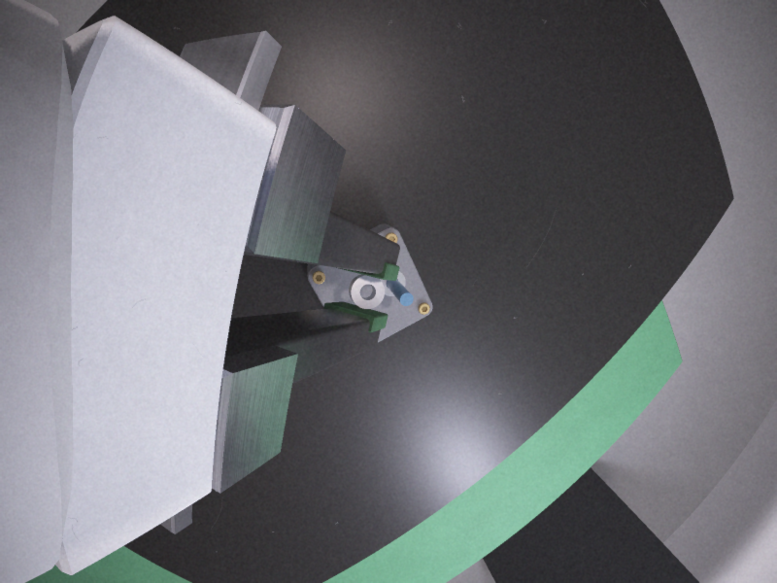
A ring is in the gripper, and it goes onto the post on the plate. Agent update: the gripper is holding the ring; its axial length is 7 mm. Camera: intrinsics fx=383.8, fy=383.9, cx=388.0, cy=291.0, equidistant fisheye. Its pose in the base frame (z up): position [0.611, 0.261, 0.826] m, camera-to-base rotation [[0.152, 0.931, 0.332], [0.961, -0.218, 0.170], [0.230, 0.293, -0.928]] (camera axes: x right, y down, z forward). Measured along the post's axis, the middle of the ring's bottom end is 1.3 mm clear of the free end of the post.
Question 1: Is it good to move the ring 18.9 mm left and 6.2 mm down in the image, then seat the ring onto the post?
No. That move goes the wrong way. Swing the ring's back end 10° down in the image, pivoting on its leading end. Move the ring 18.9 mm right and 6.2 mm down in the image. Then guide it straight on.
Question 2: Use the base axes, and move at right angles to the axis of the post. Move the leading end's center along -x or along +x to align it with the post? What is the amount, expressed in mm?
+x, 9.0 mm
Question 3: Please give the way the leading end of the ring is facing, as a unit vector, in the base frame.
[0.17, -0.04, -0.98]
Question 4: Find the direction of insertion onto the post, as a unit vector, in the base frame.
[0.00, 0.00, -1.00]
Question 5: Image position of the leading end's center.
[364, 290]
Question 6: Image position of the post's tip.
[406, 299]
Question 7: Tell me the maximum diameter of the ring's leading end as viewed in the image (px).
33 px
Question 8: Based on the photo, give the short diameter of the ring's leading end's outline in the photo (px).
32 px
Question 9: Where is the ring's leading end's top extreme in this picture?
[363, 273]
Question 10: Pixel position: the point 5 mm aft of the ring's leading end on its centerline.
[367, 291]
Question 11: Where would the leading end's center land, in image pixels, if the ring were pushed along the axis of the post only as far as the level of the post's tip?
[364, 289]
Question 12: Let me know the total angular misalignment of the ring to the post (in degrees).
10°
